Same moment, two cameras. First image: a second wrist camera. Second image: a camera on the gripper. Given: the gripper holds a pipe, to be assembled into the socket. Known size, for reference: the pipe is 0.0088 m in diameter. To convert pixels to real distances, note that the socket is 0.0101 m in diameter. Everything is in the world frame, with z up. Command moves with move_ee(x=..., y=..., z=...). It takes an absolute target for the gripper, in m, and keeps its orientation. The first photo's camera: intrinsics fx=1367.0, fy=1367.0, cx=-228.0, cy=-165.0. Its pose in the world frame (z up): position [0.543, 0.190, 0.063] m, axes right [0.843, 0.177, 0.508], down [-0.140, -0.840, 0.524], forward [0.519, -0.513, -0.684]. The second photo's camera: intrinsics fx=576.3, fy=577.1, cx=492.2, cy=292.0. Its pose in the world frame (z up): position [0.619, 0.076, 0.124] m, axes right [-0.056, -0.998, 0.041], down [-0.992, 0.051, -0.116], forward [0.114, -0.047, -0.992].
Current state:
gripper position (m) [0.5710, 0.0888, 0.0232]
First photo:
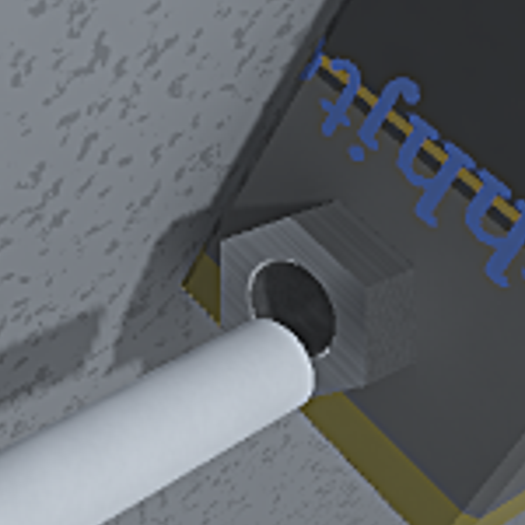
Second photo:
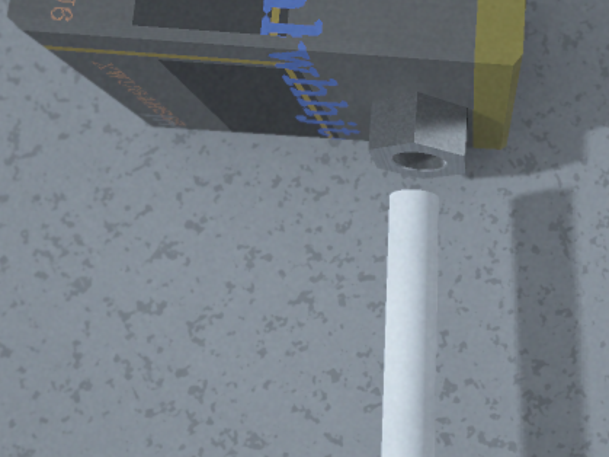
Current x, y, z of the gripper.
[0.5710, 0.0888, 0.0232]

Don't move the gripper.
move_ee(x=0.5710, y=0.0888, z=0.0232)
